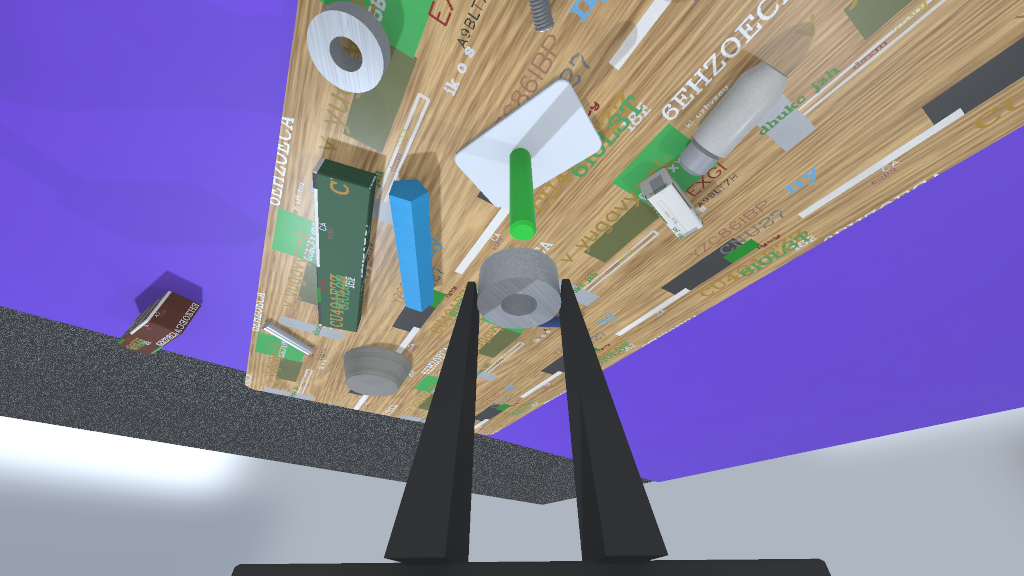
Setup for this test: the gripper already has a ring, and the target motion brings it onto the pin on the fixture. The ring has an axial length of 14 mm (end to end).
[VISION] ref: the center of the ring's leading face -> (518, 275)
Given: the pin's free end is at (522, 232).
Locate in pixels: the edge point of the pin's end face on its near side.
(522, 224)

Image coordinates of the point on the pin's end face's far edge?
(523, 240)

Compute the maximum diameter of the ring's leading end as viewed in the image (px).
78 px

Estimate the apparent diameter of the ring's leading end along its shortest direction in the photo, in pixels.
52 px

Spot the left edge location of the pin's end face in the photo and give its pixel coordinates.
(512, 233)

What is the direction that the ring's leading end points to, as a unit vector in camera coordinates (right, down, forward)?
[-0.01, -0.77, 0.64]

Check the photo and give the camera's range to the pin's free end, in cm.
15.4 cm

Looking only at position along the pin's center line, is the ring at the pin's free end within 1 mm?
no

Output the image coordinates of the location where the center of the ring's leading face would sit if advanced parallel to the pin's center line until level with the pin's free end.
(517, 228)

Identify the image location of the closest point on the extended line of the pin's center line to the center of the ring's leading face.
(524, 278)

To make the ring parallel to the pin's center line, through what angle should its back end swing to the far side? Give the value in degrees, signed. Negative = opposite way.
0

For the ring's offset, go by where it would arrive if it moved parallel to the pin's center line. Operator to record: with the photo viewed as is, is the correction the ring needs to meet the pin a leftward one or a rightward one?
Rightward

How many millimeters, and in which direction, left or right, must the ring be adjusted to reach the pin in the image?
2.3 mm, right

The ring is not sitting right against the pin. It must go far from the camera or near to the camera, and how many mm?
Far from the camera, by 2.2 mm.

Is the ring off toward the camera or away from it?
toward

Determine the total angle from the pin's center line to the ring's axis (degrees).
0°
